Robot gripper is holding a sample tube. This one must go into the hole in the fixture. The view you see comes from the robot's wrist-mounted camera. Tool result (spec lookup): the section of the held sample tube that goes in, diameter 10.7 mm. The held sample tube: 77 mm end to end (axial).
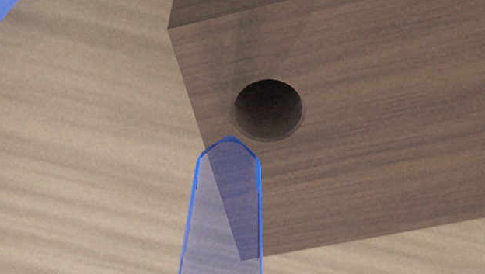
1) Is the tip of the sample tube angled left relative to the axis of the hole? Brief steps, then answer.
Tip at (230, 141)
30 mm back along its center line: (221, 252)
If it were straight, that would be at (231, 264)
The difference has a component of 8.8 px left
At about 7.5 px/mm, that's 8.8 / 7.5 = 1.2 mm
Its back end leans asin(1.2 / 30) = 2° that way, so its tip points right
=> no
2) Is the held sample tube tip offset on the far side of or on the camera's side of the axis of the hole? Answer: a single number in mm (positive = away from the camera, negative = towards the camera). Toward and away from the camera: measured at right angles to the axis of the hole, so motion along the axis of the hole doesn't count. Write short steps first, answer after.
Tip at (230, 141), hole at (268, 111)
Gap along the axis ≈ 1.8 mm
Pushed straight in, it lands at (230, 136)
Its miss has a component of 22.7 px away from the camera
Scale that way ≈ 4.87 px/mm
Offset = 22.7 / 4.87 = 4.7 mm
=> +4.7
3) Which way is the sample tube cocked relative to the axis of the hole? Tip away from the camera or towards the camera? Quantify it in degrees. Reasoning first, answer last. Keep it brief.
If it were straight, the sample tube would be seen about 33° from end-on
It's seen about 29° from end-on
Its back end leans 33 - 29 = 4° towards the camera, so its tip points away from the camera
=> 4° away
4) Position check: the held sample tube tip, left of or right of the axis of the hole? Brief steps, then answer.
Tip at (230, 141), hole at (268, 111)
Gap along the axis ≈ 1.8 mm
Pushed straight in, it lands at (230, 136)
Its miss has a component of 39.6 px left
Scale that way ≈ 5.72 px/mm
Offset = 39.6 / 5.72 = 6.9 mm
=> left
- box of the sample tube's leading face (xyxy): [222, 134, 237, 148]
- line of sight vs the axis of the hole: 31°
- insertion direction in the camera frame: [0.04, -0.48, 0.88]
